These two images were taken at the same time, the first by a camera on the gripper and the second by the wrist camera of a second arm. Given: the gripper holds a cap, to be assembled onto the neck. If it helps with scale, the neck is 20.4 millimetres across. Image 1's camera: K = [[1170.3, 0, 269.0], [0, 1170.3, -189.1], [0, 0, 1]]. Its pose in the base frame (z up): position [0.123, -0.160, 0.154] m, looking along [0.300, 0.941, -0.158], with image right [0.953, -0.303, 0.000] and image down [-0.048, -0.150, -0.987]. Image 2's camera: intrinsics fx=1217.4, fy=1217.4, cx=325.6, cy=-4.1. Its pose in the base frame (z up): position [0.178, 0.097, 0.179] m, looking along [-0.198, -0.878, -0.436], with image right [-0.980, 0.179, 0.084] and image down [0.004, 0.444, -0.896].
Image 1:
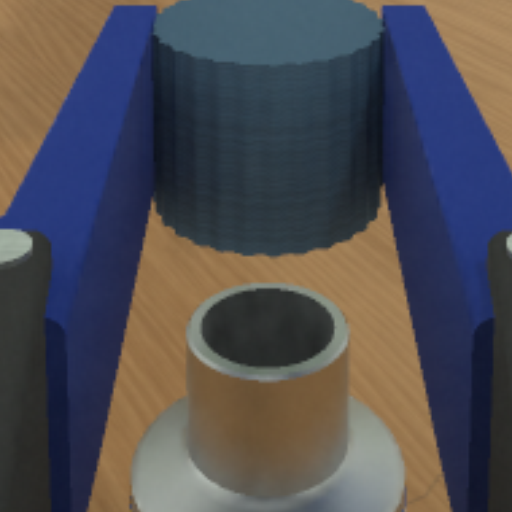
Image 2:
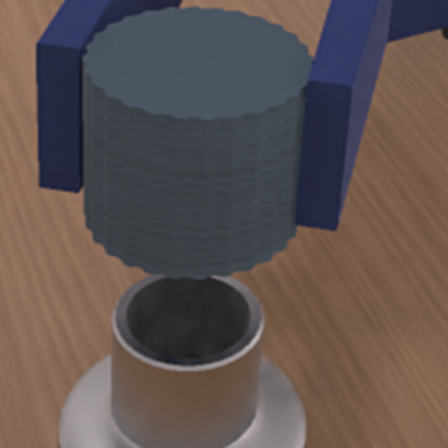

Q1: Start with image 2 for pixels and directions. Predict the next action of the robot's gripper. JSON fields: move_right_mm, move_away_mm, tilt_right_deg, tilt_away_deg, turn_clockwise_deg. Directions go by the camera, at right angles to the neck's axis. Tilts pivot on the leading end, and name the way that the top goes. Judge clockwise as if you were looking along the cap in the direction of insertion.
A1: {"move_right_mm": 0.0, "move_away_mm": 0.0, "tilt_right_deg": 0, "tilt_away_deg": 0, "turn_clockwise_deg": 0}

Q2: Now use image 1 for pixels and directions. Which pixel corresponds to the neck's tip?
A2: (267, 325)

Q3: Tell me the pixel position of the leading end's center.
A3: (267, 196)

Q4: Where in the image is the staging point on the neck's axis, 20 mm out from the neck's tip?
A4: (267, 175)

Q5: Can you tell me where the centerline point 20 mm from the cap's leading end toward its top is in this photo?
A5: (267, 40)

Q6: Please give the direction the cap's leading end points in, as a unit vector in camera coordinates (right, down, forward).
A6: [0.00, 0.99, 0.16]

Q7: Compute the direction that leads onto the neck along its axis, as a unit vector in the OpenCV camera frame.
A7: [0.00, 0.99, 0.16]

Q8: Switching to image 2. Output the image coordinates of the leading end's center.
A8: (193, 209)

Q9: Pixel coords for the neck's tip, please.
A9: (188, 314)

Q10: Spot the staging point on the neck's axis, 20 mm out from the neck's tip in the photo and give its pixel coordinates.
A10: (194, 191)

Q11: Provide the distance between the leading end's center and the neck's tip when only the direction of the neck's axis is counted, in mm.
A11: 17.3 mm

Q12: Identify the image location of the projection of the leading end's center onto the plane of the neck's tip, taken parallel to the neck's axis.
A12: (188, 314)

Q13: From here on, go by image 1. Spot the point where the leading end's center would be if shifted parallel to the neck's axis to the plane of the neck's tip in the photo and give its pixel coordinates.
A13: (267, 325)
